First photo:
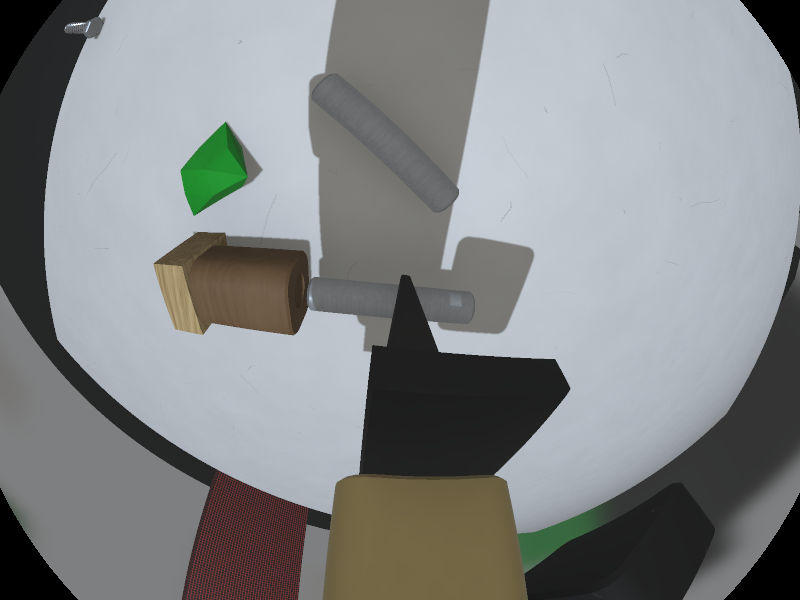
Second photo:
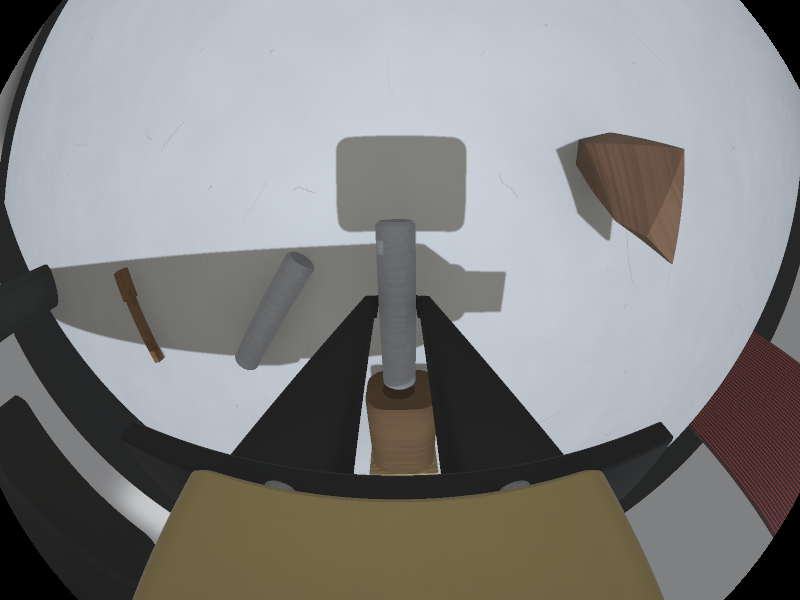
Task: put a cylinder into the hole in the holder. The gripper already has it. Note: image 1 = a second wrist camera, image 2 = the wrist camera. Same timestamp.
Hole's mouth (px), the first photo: (299, 290)
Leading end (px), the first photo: (310, 293)
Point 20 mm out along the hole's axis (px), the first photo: (337, 294)
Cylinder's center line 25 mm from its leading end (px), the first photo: (359, 298)
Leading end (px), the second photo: (399, 381)
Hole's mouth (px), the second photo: (398, 388)
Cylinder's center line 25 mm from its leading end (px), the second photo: (398, 341)
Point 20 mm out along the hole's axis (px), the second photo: (397, 359)
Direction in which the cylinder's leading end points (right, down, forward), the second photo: [0.02, 0.94, 0.34]
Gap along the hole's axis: 6.0 mm
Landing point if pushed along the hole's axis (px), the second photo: (399, 389)
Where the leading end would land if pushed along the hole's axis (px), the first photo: (299, 292)
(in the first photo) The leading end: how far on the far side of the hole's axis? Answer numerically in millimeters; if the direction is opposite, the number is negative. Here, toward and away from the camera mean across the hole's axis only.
-0.4
